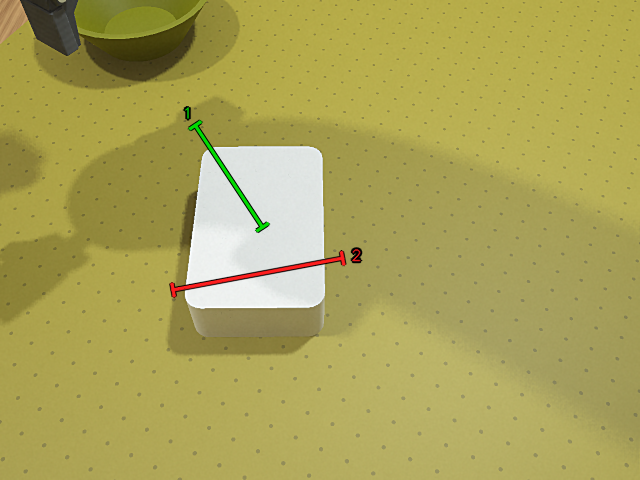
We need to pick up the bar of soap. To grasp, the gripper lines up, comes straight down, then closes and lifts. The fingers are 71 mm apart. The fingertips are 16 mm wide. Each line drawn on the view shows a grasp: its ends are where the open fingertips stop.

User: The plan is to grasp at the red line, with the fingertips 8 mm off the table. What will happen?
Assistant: It's held firmly, and lifts cleanly.
